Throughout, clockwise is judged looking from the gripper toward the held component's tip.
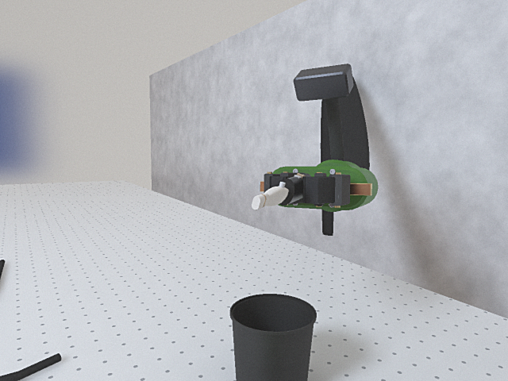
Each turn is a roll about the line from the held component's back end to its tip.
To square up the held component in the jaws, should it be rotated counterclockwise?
no
